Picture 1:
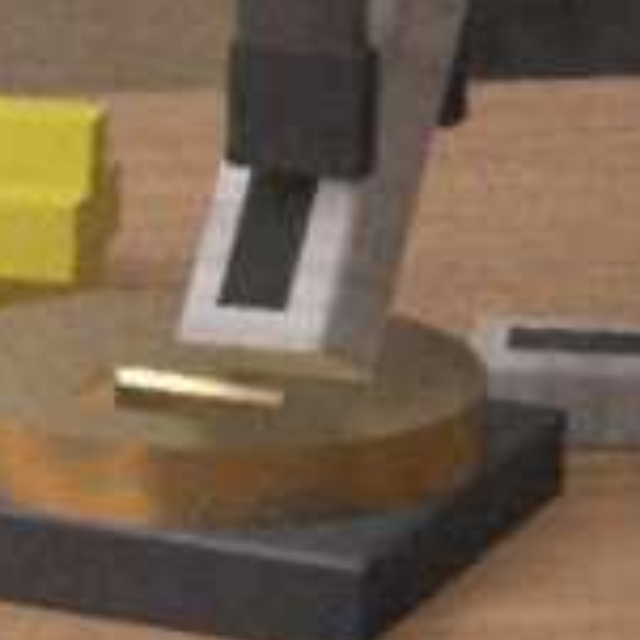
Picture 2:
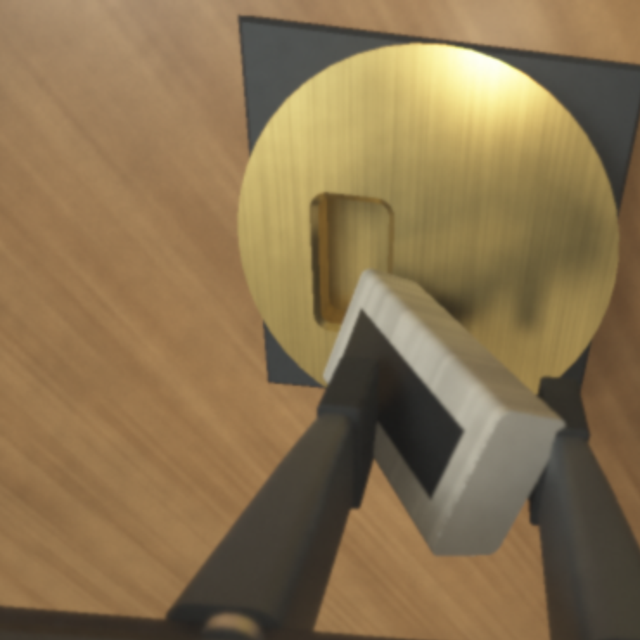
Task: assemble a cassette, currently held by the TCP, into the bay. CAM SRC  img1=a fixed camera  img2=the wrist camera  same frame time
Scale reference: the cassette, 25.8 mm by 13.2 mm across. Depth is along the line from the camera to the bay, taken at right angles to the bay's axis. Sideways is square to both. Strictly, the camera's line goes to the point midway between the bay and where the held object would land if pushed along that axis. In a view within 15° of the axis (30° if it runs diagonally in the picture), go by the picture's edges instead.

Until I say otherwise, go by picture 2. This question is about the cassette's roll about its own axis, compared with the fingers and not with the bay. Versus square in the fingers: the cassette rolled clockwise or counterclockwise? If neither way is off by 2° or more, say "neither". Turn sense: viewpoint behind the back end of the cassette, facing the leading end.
Clockwise
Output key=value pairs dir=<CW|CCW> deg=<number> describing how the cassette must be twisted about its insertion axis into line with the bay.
dir=CCW deg=21
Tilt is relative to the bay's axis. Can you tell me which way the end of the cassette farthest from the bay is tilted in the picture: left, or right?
Right
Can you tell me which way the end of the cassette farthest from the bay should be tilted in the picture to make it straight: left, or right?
Left
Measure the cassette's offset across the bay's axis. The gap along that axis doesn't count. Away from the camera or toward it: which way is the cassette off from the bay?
away
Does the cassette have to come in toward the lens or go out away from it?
in
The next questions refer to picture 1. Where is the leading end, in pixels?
[272, 360]
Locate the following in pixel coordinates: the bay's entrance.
[178, 396]
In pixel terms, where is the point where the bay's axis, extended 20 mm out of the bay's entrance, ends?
[181, 250]
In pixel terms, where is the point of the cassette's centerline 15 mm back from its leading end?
[300, 253]
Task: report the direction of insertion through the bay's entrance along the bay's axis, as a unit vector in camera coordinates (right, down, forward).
[-0.03, 0.93, 0.35]
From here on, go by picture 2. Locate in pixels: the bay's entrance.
[352, 268]
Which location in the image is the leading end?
[370, 332]
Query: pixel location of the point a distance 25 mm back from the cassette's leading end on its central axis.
[420, 392]
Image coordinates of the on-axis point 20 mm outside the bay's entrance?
[330, 304]
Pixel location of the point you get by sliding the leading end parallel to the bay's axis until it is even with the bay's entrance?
[375, 322]
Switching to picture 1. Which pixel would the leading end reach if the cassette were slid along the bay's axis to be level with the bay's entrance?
[271, 399]
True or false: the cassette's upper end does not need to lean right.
true
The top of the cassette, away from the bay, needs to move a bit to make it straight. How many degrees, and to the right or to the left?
13° to the left
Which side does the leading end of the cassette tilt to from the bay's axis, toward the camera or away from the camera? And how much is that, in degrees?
27° toward
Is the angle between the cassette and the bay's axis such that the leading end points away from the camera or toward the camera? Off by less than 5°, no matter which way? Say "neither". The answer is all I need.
Toward
